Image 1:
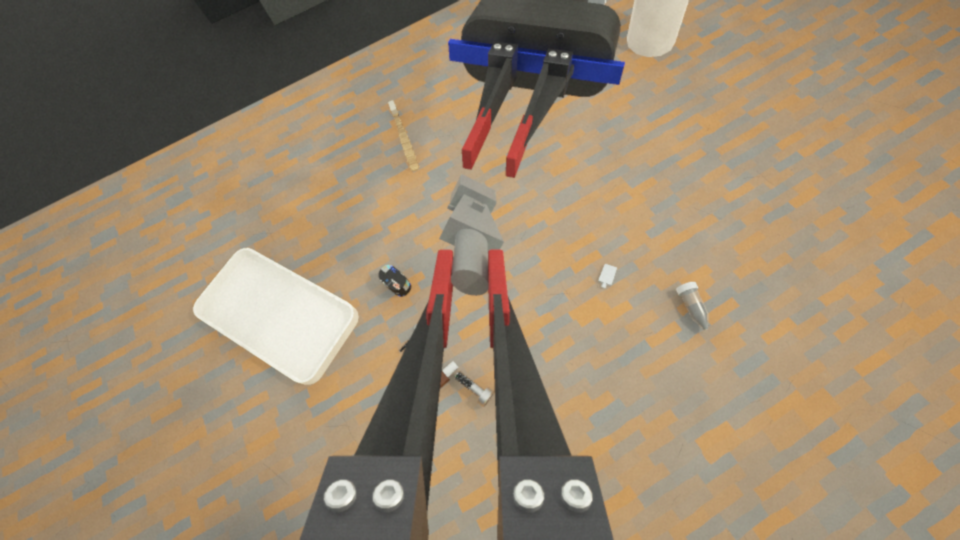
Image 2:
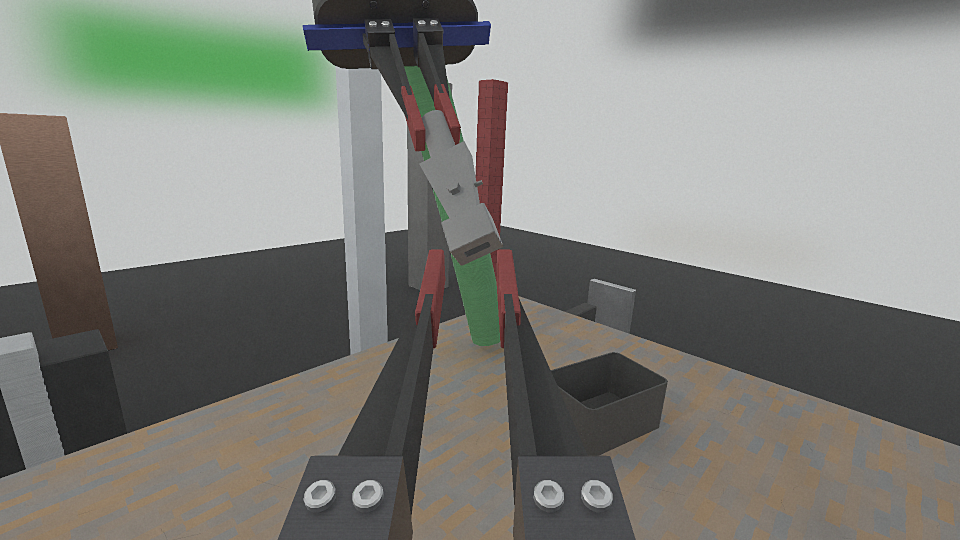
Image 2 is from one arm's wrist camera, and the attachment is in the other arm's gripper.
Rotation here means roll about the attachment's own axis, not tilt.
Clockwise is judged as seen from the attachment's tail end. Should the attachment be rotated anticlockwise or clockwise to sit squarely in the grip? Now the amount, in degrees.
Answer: 27° anticlockwise
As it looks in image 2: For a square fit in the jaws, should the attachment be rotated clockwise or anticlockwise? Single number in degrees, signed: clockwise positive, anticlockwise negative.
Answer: 27
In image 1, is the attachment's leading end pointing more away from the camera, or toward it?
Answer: away
